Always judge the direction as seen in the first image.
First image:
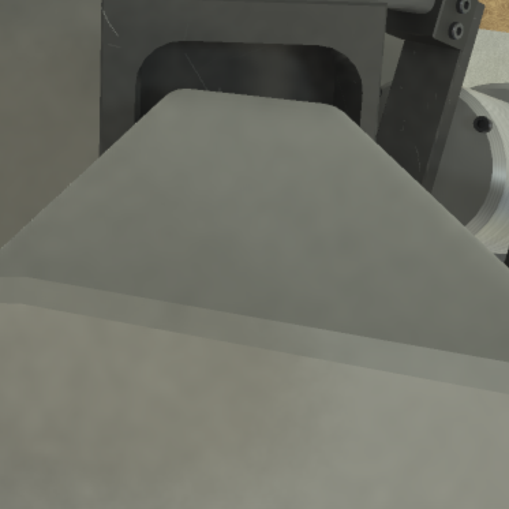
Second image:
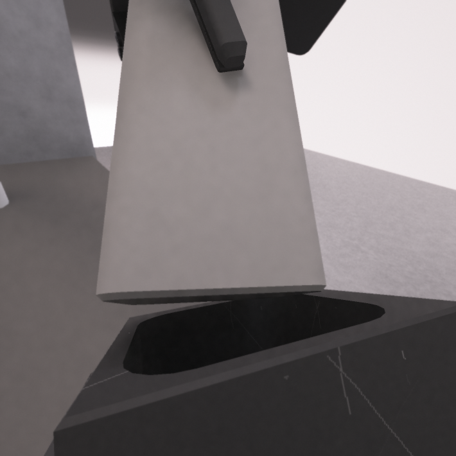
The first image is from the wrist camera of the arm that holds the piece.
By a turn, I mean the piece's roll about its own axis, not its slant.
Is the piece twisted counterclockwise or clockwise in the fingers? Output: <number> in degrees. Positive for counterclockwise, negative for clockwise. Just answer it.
-3

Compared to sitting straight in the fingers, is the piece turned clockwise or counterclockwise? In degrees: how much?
clockwise, 3 degrees
